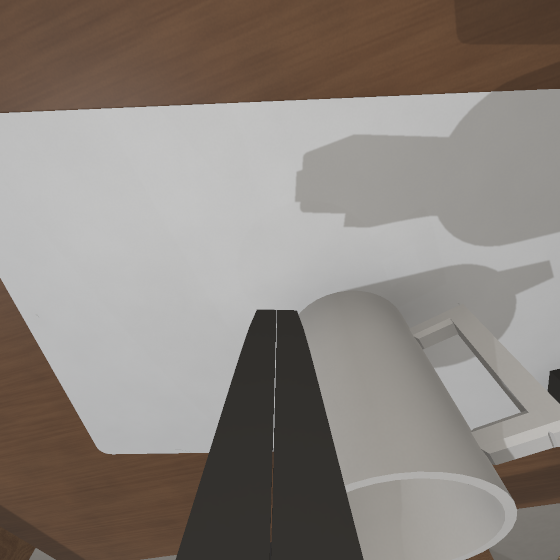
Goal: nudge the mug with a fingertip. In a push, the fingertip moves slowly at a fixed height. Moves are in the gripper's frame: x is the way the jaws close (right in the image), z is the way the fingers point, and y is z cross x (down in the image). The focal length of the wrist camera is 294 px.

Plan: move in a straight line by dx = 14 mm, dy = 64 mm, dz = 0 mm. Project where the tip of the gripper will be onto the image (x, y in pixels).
(306, 441)

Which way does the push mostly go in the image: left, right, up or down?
down

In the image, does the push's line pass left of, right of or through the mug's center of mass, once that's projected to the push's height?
Left of it

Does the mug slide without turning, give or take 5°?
No

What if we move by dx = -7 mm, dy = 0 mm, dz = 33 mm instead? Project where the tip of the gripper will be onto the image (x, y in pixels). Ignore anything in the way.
(261, 271)

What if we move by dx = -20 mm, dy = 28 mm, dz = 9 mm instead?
(224, 361)

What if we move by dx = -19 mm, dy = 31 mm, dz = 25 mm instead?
(232, 341)

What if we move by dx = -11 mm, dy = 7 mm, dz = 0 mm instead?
(241, 336)
